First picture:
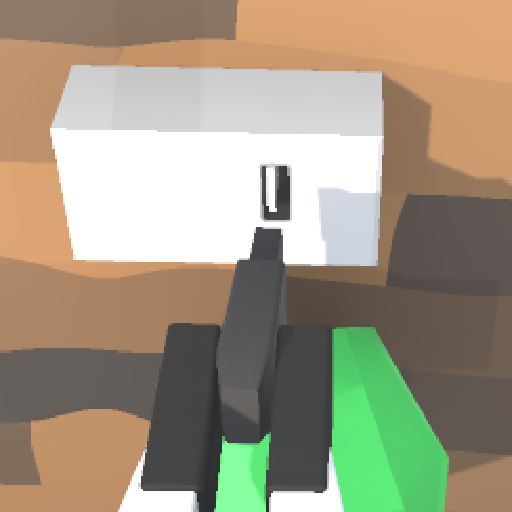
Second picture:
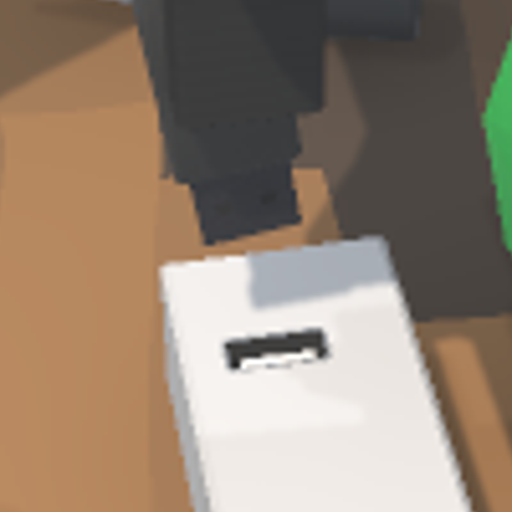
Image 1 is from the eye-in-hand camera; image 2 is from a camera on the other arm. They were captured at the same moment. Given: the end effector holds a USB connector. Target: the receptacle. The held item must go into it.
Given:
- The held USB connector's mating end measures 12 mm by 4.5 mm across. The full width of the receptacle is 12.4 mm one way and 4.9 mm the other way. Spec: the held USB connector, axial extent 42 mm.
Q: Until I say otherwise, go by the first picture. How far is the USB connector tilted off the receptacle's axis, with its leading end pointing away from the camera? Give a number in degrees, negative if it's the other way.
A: 8

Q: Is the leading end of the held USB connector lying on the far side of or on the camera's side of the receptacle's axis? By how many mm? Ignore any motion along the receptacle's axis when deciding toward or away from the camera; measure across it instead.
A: camera's side, 3 mm

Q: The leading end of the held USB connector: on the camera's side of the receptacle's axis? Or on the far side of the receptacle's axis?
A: camera's side

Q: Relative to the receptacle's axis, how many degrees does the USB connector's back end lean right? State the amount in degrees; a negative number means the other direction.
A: -3

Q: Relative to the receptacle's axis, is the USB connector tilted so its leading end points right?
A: yes

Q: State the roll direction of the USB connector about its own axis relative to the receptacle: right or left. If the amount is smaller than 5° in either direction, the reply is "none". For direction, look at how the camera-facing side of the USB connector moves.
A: none
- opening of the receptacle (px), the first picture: x=275, y=193
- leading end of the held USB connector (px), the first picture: x=270, y=257
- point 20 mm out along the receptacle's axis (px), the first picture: x=269, y=264
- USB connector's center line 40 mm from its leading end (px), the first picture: x=242, y=410
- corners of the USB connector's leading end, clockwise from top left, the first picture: x=255, y=226, x=282, y=226, x=284, y=287, x=257, y=286
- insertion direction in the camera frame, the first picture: [0.00, -0.69, 0.72]
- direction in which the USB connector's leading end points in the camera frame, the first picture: [0.04, -0.59, 0.81]
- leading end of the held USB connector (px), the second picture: x=250, y=223
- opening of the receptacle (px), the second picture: x=276, y=349
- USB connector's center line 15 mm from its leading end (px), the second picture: x=230, y=133
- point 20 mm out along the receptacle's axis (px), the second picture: x=274, y=232
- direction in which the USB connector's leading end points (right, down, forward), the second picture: [0.13, 0.68, 0.72]
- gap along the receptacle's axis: 22 mm
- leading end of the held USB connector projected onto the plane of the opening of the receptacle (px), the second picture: x=253, y=351
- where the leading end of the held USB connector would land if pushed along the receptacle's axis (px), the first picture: x=276, y=180
